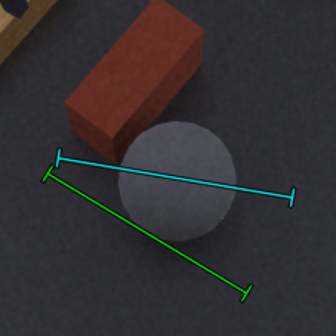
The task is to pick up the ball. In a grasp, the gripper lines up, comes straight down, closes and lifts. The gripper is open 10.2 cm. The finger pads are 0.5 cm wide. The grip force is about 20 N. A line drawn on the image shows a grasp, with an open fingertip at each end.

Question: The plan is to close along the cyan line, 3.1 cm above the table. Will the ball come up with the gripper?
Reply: Yes.
